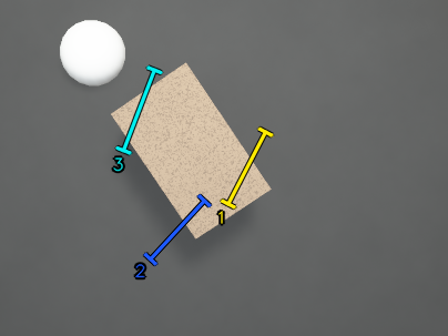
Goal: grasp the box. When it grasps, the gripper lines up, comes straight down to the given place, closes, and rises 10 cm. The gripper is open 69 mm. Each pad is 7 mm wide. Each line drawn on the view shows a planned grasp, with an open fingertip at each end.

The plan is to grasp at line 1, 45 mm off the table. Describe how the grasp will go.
A finger hits the box on the way in.
